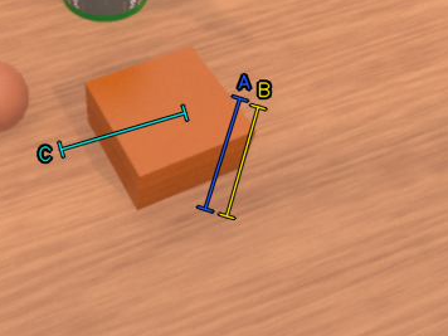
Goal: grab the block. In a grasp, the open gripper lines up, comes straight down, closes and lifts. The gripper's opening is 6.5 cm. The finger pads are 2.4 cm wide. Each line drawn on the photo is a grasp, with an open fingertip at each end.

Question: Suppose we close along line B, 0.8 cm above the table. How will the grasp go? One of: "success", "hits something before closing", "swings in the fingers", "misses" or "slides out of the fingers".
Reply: slides out of the fingers
